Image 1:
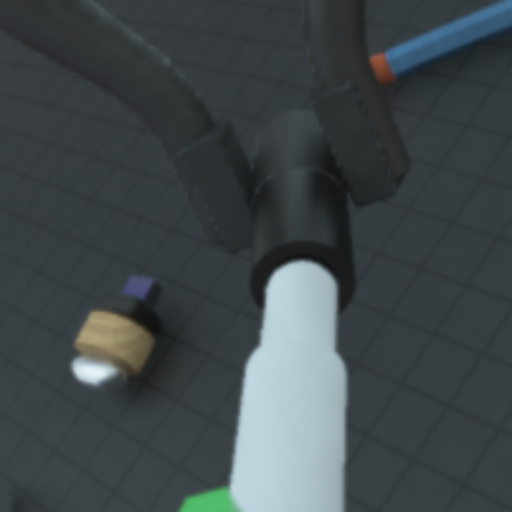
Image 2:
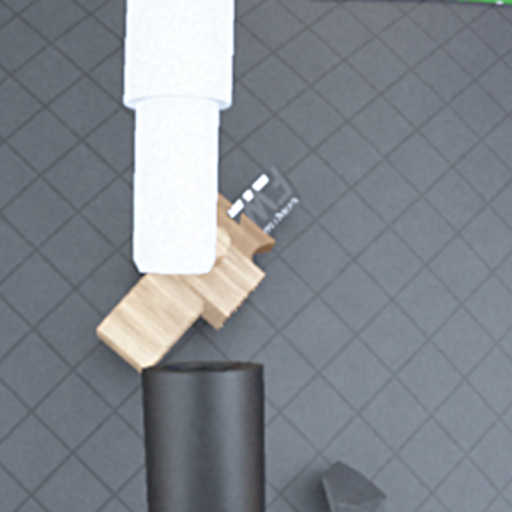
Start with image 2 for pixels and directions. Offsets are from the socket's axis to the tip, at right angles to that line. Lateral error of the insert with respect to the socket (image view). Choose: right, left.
Left
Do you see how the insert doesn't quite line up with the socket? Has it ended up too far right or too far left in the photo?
It's ended up too far left.
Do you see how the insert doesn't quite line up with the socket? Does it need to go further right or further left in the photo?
It needs to go further right.
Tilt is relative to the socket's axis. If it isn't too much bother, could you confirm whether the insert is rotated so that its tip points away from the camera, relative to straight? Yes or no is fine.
Yes
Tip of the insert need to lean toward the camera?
Yes
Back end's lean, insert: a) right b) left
a
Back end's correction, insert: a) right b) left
b
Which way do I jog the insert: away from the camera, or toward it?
away
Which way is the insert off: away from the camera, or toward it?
toward
